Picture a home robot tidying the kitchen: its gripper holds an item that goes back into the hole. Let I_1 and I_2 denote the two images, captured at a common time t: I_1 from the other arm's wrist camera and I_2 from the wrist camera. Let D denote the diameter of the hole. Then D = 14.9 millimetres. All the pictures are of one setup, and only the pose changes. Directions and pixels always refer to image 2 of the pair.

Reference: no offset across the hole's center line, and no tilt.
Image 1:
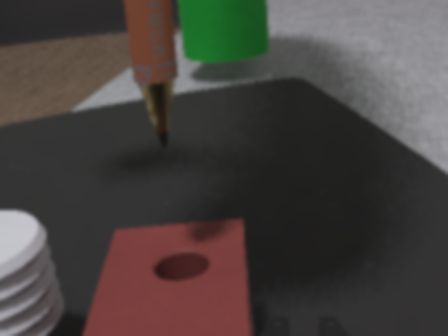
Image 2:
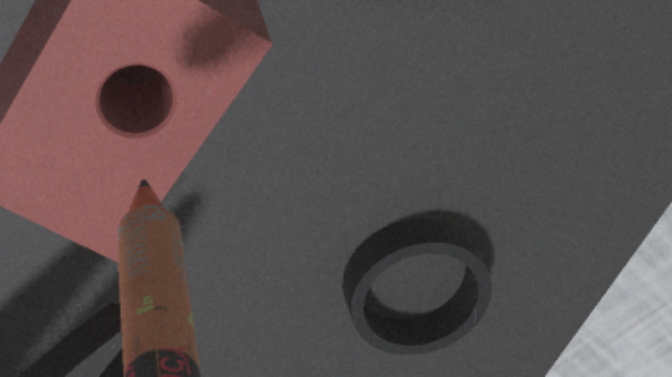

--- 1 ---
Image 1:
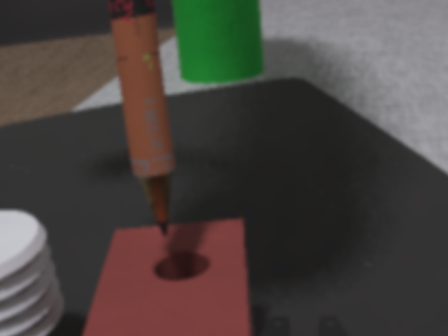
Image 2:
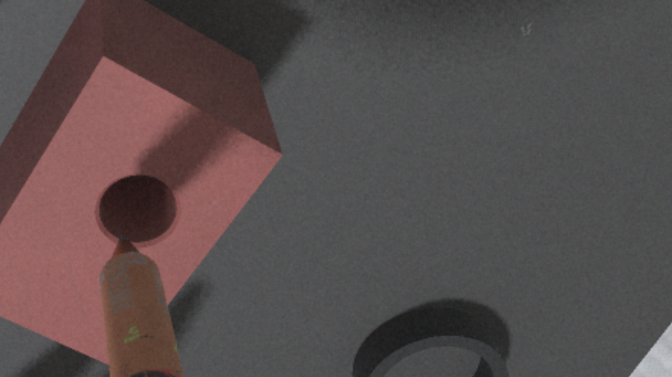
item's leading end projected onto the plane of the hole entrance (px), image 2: (121, 210)

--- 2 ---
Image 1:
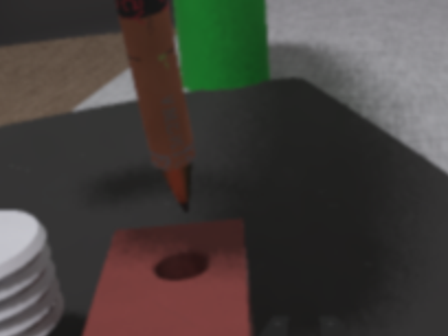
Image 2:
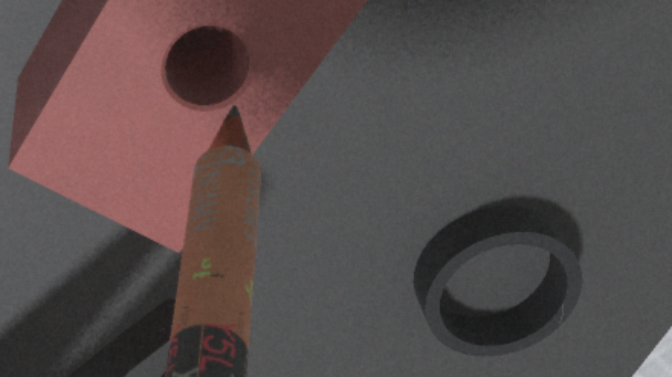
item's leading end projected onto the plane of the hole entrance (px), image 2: (225, 72)

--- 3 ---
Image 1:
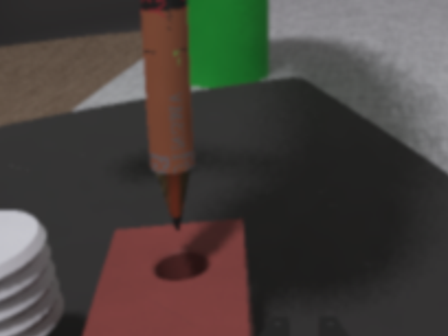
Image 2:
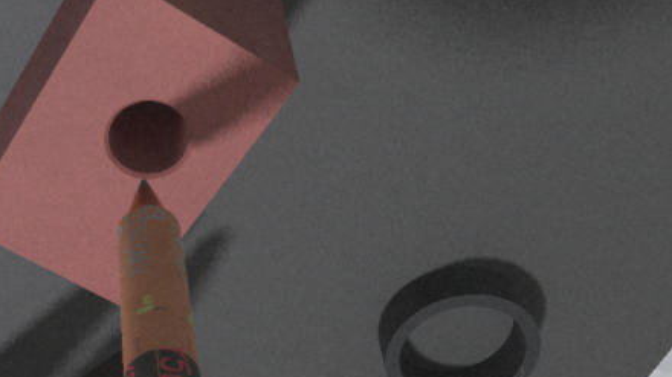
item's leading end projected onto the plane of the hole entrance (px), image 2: (144, 151)

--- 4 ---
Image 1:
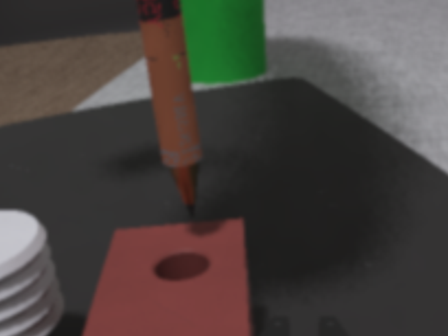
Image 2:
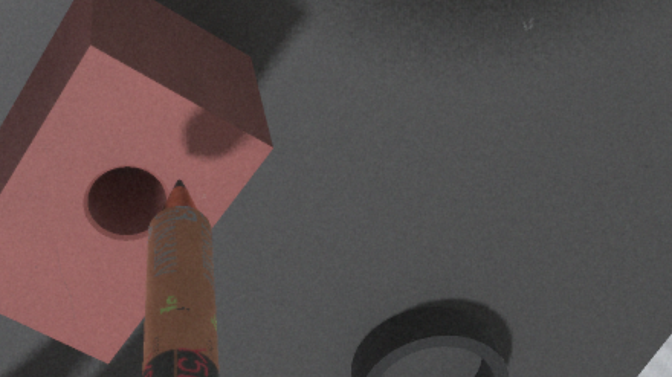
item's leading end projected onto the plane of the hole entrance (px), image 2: (177, 161)
